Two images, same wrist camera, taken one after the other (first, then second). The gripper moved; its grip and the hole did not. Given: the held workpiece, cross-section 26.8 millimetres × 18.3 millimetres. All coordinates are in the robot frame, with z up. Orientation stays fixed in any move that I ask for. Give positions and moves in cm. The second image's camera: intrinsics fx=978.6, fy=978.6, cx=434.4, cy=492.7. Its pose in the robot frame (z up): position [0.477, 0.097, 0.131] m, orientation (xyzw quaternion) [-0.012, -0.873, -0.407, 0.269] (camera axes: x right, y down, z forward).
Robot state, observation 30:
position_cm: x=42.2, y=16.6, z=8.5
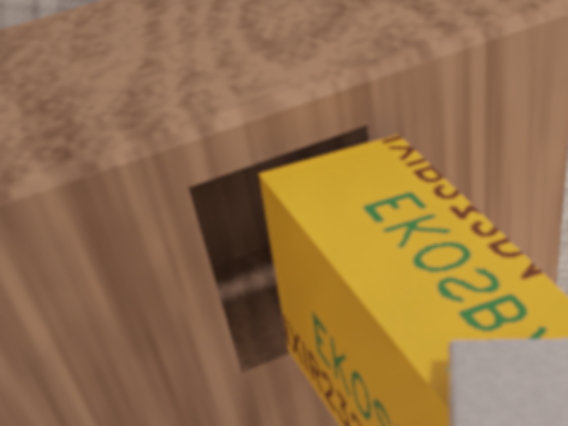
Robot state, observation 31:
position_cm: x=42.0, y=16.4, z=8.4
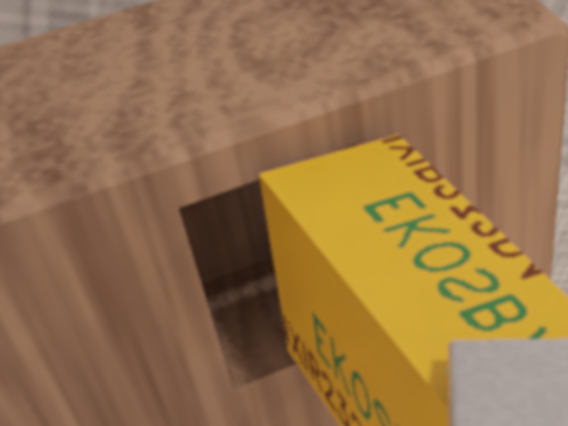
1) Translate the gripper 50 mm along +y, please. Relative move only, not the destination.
x=0.0, y=5.0, z=0.0
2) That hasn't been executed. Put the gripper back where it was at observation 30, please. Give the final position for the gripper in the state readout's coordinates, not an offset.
x=42.2, y=16.6, z=8.5
